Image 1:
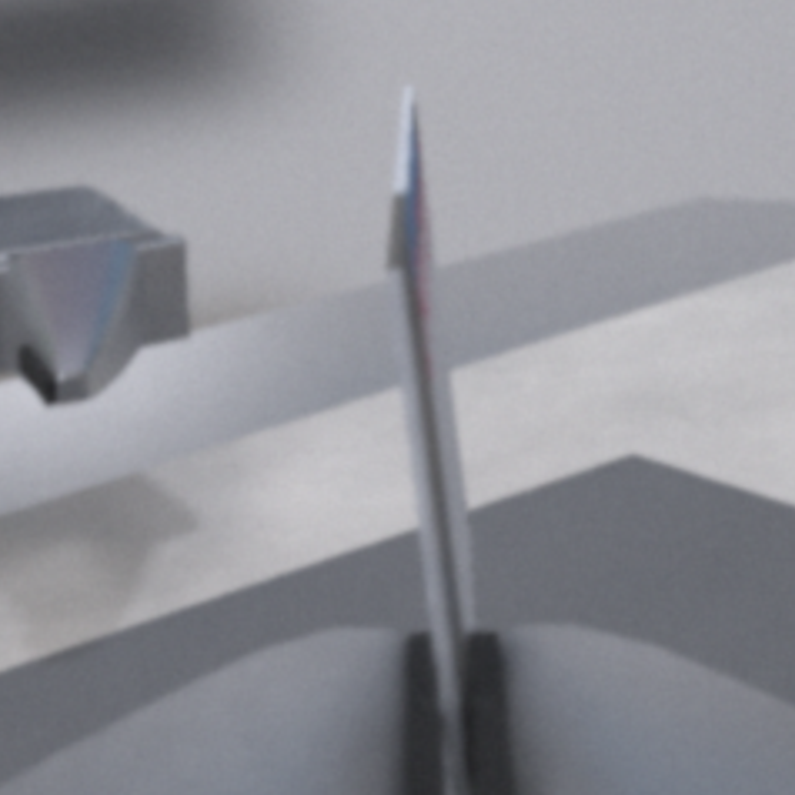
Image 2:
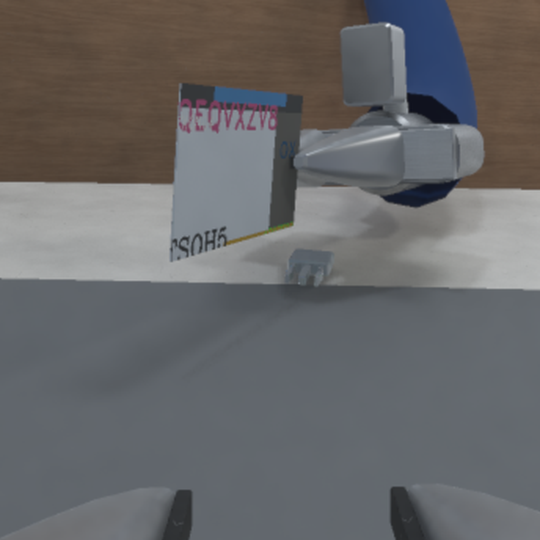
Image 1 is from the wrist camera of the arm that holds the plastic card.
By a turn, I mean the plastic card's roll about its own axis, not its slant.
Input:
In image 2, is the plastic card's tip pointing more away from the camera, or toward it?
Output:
toward
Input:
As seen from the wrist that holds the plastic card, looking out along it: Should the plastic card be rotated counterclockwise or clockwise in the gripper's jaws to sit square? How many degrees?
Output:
clockwise, 7.5°
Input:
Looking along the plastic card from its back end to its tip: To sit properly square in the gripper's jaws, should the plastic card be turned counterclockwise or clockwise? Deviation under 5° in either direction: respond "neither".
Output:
clockwise
